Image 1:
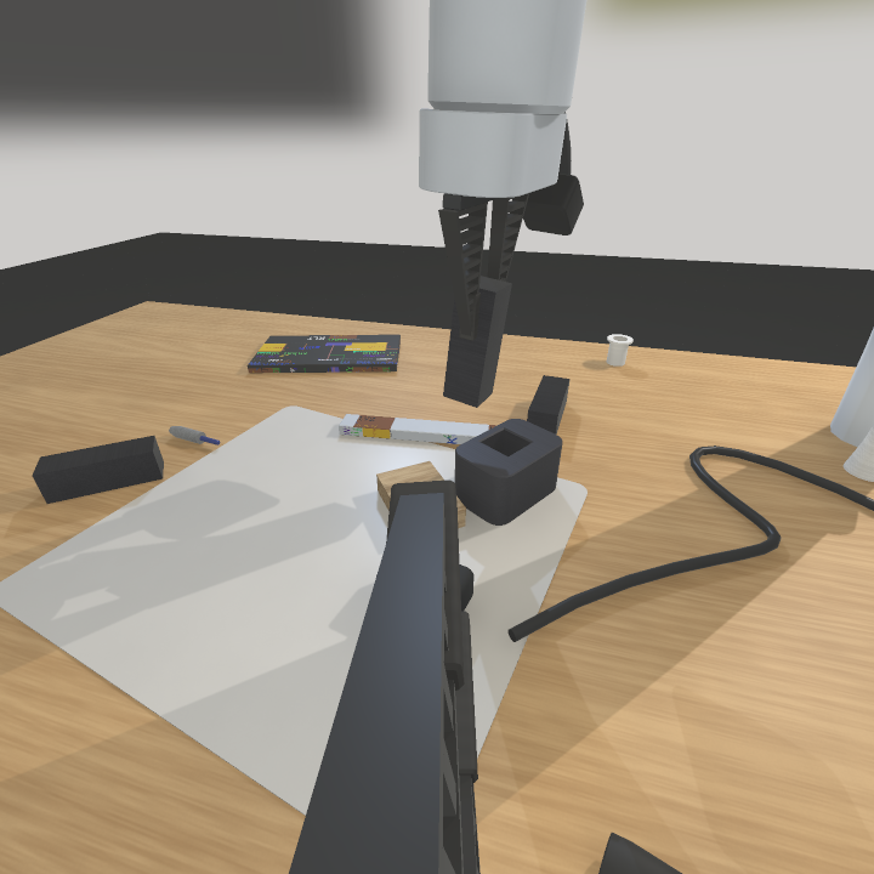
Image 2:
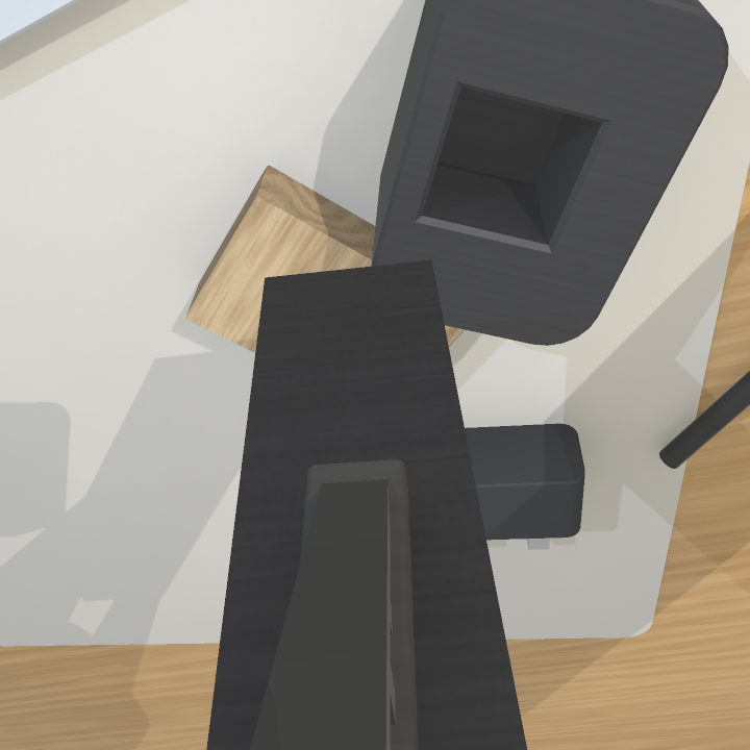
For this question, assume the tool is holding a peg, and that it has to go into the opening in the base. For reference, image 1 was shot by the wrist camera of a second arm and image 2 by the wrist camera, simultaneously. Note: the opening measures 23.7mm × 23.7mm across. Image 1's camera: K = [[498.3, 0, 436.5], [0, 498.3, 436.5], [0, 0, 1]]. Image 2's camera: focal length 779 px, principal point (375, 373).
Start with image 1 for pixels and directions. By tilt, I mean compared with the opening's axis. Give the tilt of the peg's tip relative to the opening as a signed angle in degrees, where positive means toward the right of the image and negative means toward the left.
-6°
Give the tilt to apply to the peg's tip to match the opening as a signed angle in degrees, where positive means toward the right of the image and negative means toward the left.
+6°
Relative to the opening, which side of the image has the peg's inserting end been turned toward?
Left
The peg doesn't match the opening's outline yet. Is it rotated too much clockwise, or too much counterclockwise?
It's rotated too much counterclockwise.
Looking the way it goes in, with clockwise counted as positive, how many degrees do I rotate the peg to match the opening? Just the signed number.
+18
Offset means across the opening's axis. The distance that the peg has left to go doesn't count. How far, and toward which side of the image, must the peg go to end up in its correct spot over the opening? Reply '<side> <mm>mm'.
right 25.7mm
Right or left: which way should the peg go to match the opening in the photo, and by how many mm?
Right, 25.7 mm
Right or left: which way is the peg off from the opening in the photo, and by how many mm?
Left, 25.7 mm
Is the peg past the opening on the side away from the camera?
Yes
